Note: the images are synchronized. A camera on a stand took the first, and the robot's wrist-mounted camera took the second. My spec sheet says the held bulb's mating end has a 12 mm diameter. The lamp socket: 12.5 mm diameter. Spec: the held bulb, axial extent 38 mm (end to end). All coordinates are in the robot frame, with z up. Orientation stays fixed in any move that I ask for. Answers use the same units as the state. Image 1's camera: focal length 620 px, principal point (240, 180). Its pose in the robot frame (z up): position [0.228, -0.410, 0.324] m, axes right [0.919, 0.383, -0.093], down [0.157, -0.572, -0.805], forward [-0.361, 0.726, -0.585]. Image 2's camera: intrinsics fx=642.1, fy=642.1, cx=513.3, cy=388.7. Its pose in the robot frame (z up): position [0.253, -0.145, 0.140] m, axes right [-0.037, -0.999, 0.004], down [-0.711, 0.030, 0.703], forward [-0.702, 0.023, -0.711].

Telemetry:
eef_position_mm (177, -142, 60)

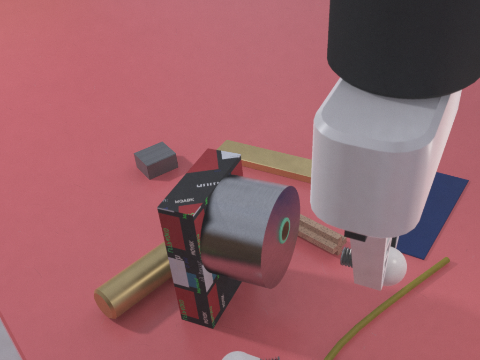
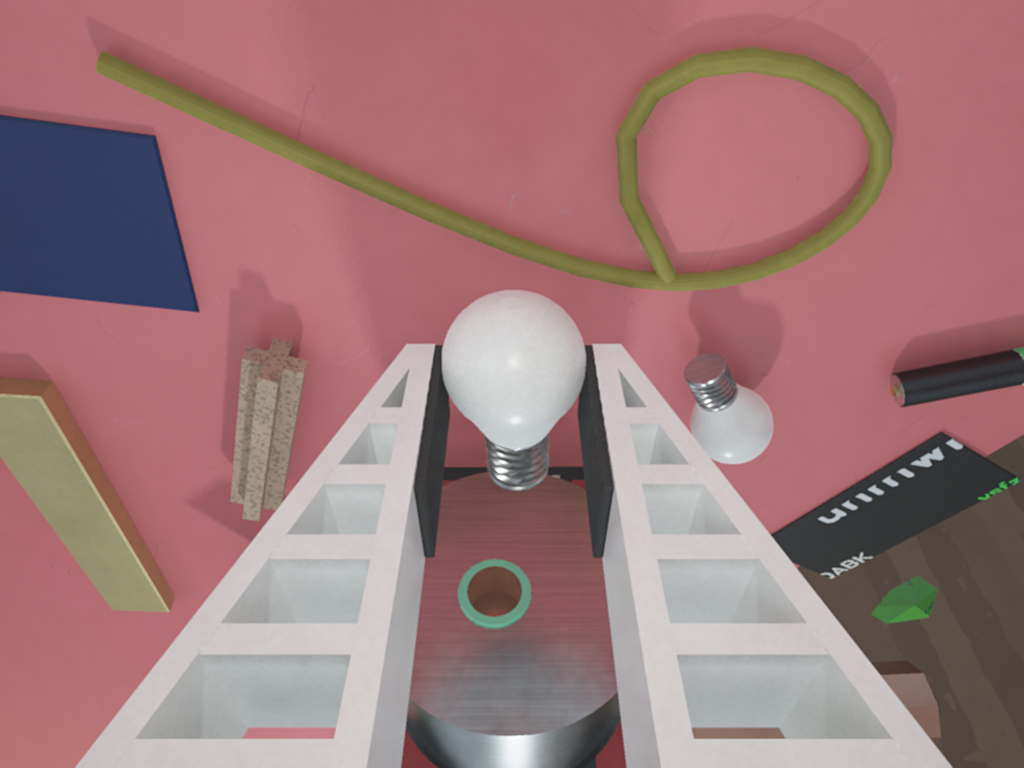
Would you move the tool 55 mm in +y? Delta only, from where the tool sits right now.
(0, 55, 0)
